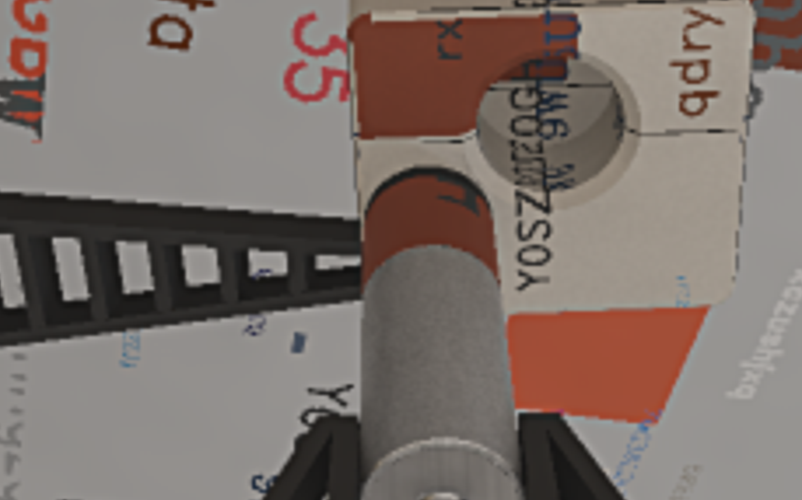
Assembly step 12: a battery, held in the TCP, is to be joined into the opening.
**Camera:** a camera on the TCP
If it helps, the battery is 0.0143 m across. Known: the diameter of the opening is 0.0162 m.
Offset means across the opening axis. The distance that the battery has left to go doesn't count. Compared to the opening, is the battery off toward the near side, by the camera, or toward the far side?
Toward the far side, 8.8 mm.

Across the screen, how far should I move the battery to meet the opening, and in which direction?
14.2 mm to the right

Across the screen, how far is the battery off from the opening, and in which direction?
14.2 mm to the left

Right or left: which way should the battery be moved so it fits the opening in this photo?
right
